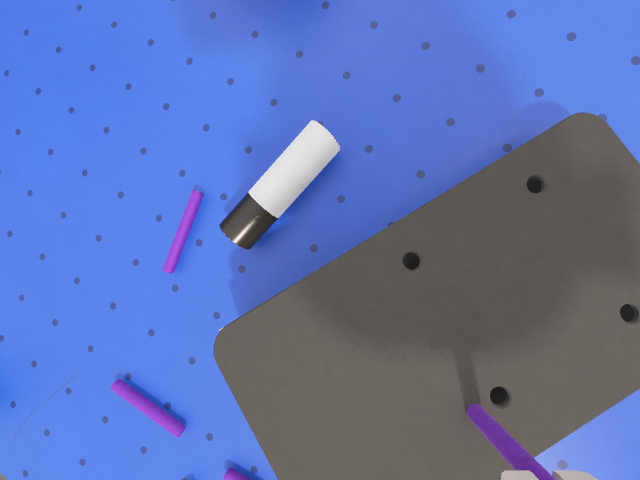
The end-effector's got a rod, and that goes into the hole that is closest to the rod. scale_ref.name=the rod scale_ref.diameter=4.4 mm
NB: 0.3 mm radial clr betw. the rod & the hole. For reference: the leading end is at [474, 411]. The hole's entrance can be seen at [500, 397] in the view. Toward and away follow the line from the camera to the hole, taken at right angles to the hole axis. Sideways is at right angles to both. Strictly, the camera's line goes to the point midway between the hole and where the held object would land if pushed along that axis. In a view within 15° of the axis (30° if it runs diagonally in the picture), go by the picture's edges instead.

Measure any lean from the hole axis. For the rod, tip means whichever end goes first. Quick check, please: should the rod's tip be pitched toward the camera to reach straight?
No
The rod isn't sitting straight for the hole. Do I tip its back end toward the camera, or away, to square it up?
Toward
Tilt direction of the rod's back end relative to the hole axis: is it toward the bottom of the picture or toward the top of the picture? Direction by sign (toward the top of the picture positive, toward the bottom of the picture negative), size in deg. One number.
-2
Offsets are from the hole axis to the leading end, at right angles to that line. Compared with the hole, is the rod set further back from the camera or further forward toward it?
Further forward
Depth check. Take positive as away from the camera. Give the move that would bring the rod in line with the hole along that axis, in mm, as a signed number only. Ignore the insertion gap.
+3.2
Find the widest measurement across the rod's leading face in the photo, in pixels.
17 px
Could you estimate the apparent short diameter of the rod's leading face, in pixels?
16 px
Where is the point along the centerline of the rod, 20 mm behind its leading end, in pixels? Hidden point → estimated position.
[531, 471]
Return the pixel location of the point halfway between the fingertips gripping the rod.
[539, 478]
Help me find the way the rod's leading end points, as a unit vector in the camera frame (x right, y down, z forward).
[0.00, 0.03, 1.00]
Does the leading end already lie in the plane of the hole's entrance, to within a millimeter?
yes
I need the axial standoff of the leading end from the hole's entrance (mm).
0.3 mm
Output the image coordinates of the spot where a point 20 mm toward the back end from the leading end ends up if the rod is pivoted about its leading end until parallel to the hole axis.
[527, 462]
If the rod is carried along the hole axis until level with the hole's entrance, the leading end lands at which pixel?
[473, 410]
